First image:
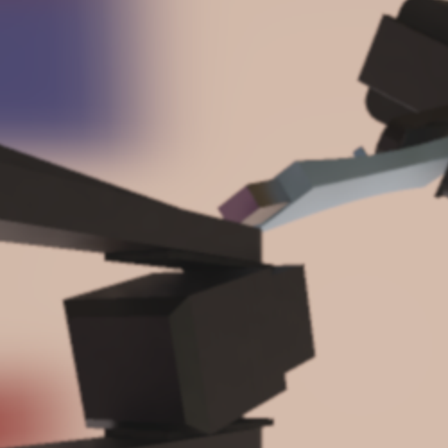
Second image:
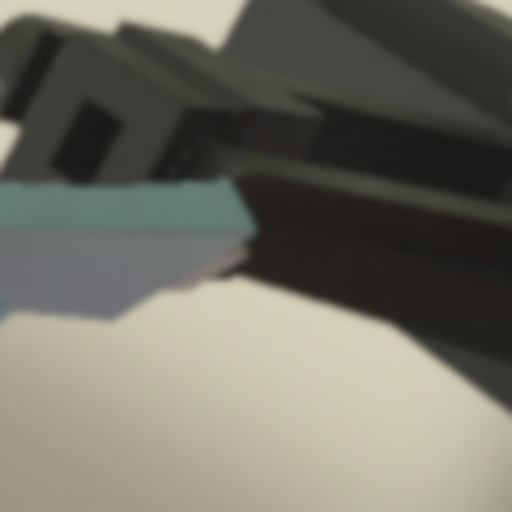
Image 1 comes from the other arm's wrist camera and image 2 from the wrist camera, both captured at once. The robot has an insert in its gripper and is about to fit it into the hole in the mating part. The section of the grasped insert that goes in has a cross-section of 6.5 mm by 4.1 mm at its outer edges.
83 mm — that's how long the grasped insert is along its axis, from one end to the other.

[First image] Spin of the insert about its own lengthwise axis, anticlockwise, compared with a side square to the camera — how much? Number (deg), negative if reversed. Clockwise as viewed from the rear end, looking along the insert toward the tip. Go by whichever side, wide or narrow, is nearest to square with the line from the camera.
-20
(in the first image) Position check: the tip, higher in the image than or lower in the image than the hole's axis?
higher
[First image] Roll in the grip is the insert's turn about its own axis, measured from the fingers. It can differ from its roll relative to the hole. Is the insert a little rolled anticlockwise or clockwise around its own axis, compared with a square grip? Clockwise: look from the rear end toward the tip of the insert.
anticlockwise
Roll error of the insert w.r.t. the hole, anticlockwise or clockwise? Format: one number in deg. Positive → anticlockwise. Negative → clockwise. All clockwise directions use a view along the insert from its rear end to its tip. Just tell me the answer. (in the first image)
-28
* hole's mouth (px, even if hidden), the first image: (263, 311)
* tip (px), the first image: (238, 208)
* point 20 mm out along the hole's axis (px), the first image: (326, 284)
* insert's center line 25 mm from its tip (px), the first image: (319, 188)
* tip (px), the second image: (208, 253)
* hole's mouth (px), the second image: (86, 144)
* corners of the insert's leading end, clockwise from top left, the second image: (167, 252), (227, 214), (249, 254), (189, 292)
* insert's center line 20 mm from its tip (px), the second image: (113, 251)
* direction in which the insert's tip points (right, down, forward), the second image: [0.44, 0.00, 0.90]
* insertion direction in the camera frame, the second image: [0.45, 0.00, 0.90]
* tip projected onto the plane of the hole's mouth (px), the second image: (209, 253)
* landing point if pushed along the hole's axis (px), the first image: (237, 208)
